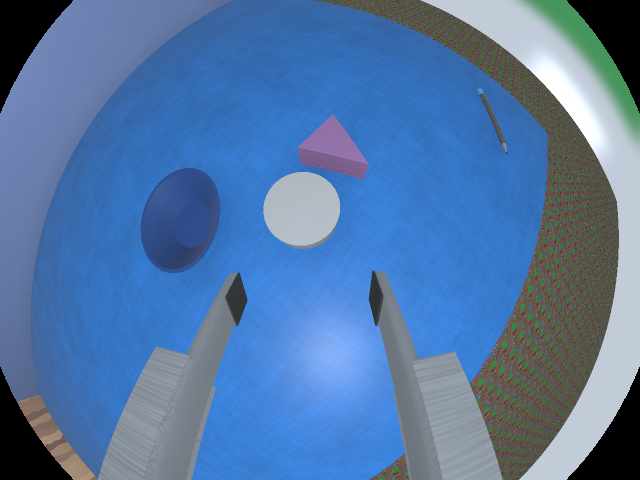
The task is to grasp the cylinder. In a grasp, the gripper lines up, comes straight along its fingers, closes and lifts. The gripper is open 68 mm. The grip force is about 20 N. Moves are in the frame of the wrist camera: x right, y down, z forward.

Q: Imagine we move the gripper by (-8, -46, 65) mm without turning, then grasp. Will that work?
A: Yes.

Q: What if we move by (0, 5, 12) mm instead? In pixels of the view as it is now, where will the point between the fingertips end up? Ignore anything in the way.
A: (307, 291)

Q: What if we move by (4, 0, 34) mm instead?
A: (314, 276)

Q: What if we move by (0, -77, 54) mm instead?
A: (310, 173)

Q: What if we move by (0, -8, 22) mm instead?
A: (307, 267)

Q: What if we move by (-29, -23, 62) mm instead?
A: (275, 242)

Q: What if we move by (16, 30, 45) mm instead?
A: (331, 312)

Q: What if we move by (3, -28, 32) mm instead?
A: (313, 234)

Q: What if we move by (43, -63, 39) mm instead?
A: (369, 187)
